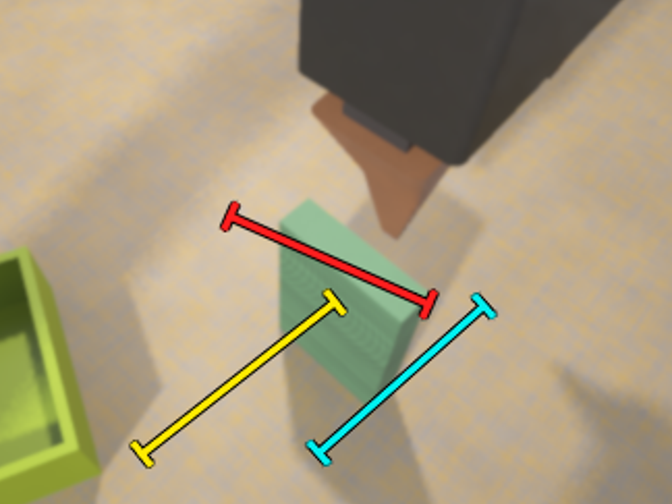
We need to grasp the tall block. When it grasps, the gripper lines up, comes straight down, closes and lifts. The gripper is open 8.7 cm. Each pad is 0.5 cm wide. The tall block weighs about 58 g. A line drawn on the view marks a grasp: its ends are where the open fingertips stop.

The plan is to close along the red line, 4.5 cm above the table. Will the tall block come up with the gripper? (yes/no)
no
